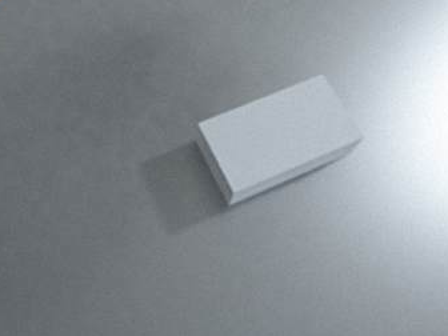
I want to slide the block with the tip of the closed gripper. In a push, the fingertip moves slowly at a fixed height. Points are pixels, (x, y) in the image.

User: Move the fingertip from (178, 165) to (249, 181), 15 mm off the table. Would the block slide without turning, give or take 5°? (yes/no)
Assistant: no
